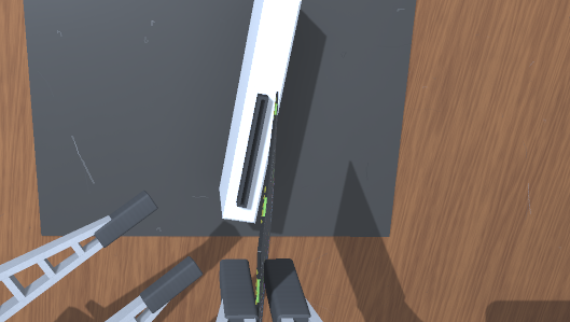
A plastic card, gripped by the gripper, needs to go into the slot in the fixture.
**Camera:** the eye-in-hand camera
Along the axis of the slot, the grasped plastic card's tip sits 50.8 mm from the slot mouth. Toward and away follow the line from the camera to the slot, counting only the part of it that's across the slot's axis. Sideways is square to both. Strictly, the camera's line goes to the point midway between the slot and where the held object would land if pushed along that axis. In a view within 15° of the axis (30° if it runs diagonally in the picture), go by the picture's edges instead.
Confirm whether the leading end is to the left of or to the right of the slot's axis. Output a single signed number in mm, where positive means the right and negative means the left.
9.0
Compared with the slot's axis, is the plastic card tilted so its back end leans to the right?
no
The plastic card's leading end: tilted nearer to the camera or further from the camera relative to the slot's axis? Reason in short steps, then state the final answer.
Leading end at (274, 153)
50 mm back along its center line: (265, 237)
If it were straight, that would be at (296, 206)
The difference has a component of 23.2 px further from the camera
At about 2.92 px/mm, that's 23.2 / 2.92 = 7.9 mm
Its back end leans asin(7.9 / 50) = 9° that way, so its leading end points nearer to the camera
So: nearer
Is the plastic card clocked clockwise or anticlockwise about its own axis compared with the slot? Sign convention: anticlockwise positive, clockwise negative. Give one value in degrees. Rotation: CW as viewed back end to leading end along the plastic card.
10
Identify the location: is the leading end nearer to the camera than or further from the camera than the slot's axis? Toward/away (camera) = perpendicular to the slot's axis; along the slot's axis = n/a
nearer
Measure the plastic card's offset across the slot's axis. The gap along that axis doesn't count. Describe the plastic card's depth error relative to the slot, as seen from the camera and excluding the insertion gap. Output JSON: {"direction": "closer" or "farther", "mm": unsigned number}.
{"direction": "closer", "mm": 15.7}
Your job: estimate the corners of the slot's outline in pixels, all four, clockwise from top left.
(261, 100), (265, 100), (244, 204), (240, 203)
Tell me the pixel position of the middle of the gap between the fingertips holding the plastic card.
(256, 270)
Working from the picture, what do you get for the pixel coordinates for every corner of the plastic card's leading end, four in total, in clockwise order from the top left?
(276, 94), (278, 94), (272, 205), (270, 204)
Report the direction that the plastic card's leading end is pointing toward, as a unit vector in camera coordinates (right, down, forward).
[0.16, -0.49, 0.86]
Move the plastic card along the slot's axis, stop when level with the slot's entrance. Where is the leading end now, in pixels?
(259, 118)
